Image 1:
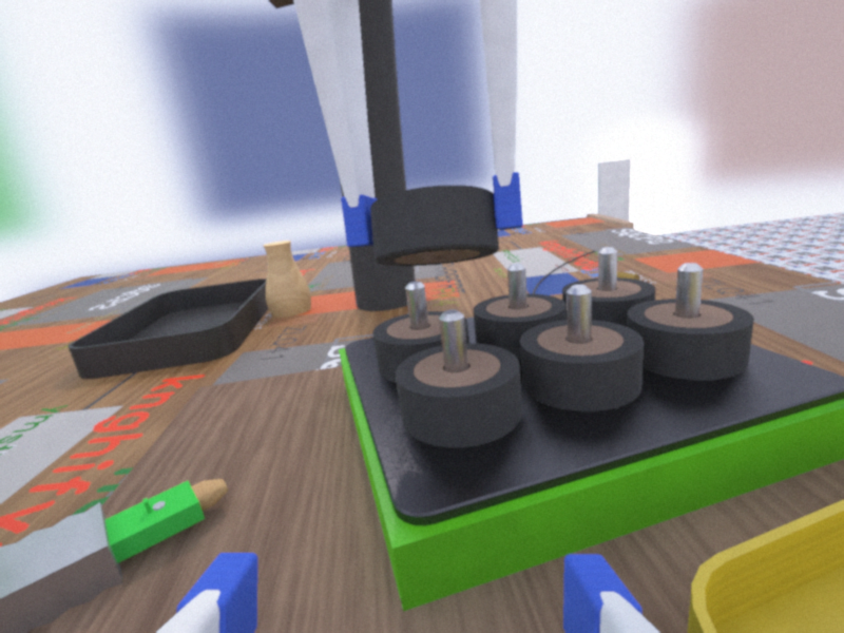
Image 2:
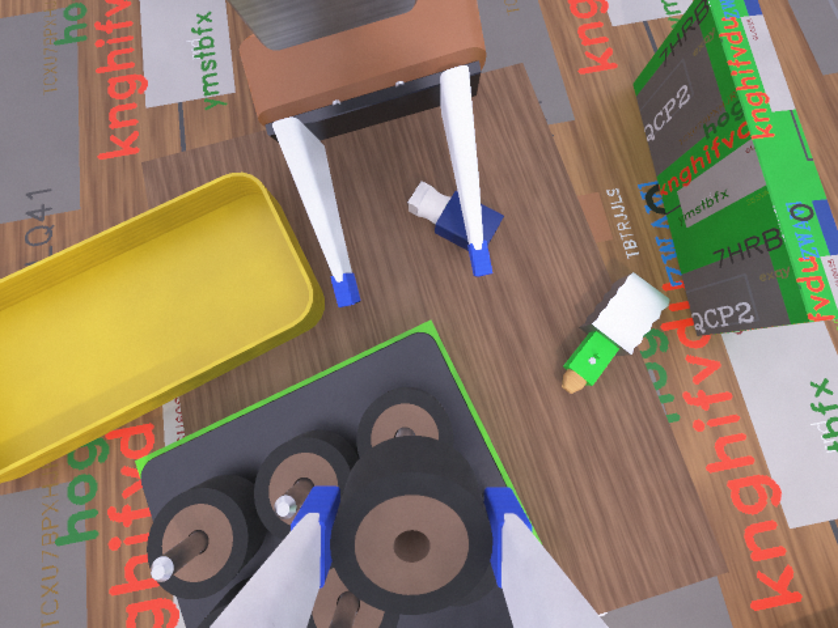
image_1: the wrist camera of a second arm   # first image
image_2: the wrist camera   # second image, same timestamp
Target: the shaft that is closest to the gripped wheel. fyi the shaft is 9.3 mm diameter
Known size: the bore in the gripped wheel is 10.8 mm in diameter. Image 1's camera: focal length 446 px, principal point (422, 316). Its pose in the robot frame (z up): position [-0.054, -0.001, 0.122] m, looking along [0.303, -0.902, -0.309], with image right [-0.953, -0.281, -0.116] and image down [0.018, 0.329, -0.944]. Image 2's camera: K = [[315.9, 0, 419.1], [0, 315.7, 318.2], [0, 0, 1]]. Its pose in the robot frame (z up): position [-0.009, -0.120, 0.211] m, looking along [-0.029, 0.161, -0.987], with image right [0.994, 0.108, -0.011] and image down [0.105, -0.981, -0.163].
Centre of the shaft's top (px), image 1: (450, 311)
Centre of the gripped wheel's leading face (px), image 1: (437, 257)
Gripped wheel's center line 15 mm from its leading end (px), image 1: (433, 218)
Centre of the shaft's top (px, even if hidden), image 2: (401, 449)
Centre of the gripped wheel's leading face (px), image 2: (412, 496)
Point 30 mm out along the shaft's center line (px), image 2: (395, 472)
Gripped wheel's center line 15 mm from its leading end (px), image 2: (411, 530)
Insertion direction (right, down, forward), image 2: [0.01, 0.16, 0.99]
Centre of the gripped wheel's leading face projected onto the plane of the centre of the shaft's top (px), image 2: (413, 478)
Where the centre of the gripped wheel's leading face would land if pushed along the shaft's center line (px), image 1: (441, 303)
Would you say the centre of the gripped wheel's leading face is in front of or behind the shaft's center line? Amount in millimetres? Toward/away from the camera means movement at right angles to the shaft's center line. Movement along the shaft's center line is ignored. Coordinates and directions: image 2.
10.4 mm behind
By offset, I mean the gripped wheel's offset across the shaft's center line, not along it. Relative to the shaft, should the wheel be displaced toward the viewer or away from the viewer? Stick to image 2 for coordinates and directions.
Toward the viewer
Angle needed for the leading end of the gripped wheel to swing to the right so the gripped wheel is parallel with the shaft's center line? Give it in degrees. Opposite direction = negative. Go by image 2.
5
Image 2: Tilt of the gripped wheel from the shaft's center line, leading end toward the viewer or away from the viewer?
Toward
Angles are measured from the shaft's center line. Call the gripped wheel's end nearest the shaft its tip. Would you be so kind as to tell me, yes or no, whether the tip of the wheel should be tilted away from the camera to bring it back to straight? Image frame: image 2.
Yes
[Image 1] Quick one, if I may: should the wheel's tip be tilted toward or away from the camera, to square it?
Away
